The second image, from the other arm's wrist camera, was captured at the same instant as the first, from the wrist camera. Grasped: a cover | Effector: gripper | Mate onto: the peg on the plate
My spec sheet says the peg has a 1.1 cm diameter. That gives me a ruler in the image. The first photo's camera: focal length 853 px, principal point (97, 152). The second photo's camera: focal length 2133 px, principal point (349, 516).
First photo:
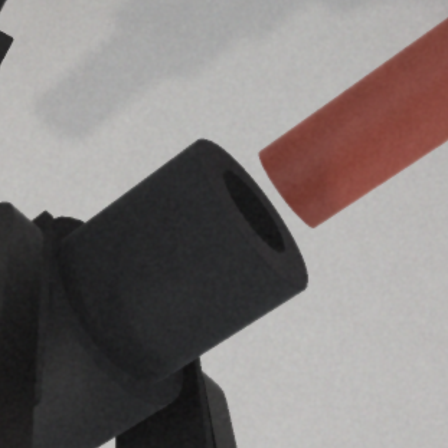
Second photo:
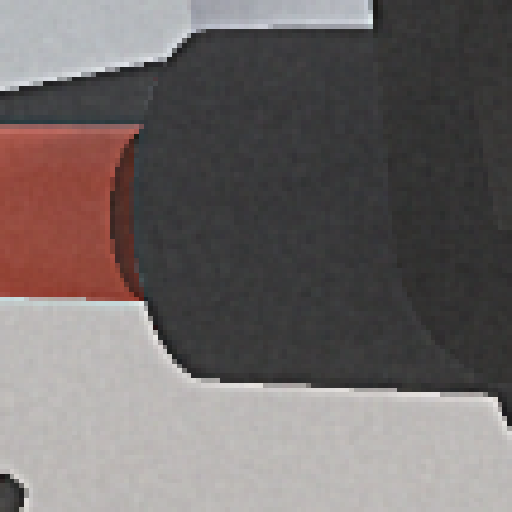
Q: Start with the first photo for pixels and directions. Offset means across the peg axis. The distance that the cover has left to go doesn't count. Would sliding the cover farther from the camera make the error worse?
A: No
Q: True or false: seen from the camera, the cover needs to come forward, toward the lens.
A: False
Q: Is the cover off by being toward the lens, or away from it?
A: Toward the lens, 1.0 mm.
